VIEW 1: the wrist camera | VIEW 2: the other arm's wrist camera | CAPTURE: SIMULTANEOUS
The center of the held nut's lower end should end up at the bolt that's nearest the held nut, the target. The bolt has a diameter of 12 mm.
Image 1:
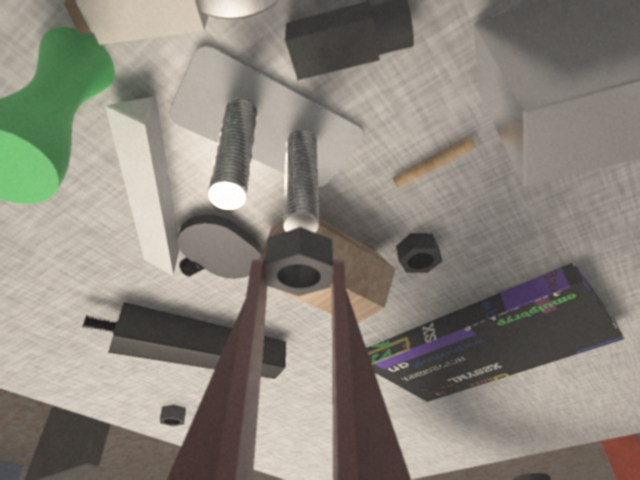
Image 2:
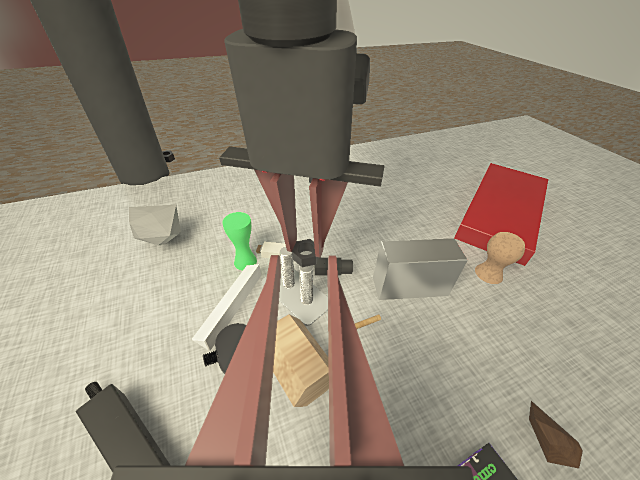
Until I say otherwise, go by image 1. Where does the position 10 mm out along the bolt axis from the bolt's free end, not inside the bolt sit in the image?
[300, 249]
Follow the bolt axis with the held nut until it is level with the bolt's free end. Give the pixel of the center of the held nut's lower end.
[300, 223]
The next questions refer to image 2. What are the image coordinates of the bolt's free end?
[306, 267]
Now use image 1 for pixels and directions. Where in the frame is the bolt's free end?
[301, 226]
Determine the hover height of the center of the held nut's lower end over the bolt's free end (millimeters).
11 mm
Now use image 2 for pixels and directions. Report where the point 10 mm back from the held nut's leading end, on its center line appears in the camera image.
[305, 248]
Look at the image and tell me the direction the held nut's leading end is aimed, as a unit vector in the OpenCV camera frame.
[0.02, 0.69, 0.73]
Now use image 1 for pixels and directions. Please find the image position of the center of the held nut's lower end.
[300, 248]
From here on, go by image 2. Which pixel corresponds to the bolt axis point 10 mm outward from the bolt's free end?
[306, 259]
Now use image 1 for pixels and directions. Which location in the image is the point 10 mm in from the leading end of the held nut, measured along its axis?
[299, 276]
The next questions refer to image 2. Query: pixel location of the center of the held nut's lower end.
[306, 257]
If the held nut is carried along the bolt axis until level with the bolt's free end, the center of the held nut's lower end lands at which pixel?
[306, 266]
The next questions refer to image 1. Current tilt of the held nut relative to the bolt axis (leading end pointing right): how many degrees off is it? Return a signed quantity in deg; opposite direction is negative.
1
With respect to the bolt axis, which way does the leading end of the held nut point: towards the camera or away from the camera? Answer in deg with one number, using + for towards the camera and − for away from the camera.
4
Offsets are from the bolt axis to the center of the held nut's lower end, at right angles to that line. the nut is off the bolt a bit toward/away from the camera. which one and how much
toward, 1 mm
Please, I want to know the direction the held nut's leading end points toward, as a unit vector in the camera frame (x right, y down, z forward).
[0.00, -0.78, 0.62]
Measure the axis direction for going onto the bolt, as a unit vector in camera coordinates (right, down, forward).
[-0.03, -0.74, 0.67]
